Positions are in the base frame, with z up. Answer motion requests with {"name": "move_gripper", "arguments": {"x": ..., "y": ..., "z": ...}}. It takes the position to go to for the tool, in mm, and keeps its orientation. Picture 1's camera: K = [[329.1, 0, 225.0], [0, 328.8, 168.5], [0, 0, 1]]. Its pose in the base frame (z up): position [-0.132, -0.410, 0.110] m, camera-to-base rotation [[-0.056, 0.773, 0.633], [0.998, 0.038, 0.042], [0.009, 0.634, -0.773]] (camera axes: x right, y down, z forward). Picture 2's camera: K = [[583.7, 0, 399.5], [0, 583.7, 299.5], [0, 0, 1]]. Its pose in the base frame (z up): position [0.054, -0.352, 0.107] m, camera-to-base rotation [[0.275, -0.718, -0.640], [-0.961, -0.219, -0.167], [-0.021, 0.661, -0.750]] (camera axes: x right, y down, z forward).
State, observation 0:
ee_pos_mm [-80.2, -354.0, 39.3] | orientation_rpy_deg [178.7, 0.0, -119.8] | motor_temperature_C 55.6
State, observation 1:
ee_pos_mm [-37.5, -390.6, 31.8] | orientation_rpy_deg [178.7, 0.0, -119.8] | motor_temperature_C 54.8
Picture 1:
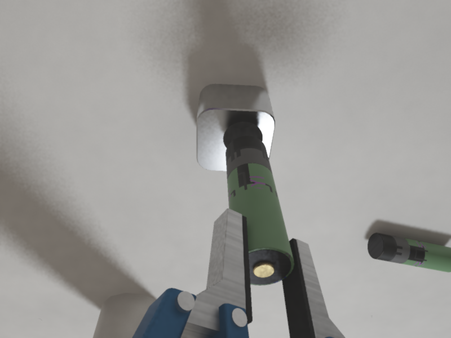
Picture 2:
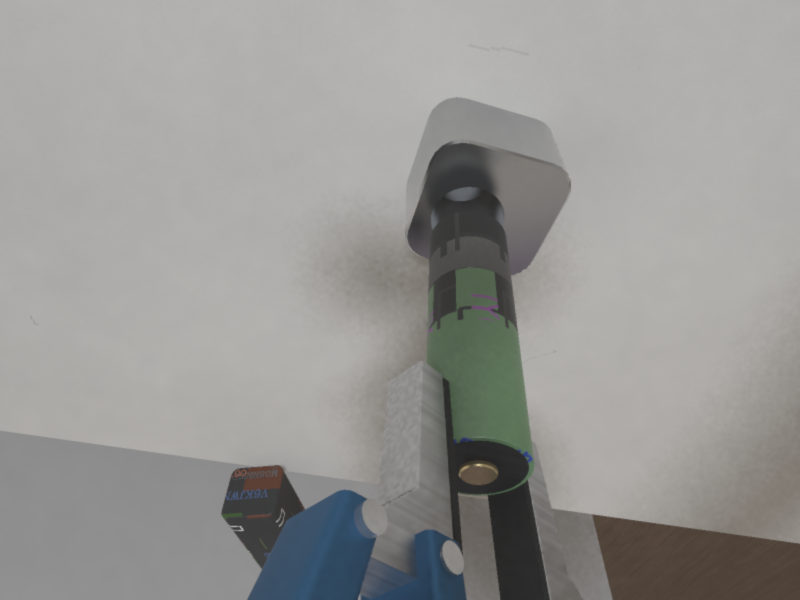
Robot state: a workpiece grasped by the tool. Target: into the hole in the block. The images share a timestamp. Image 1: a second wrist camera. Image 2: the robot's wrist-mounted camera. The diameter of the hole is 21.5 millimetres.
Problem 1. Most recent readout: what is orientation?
[178.7, 0.0, -119.8]
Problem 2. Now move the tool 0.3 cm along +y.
{"name": "move_gripper", "arguments": {"x": -37.5, "y": -387.6, "z": 31.8}}
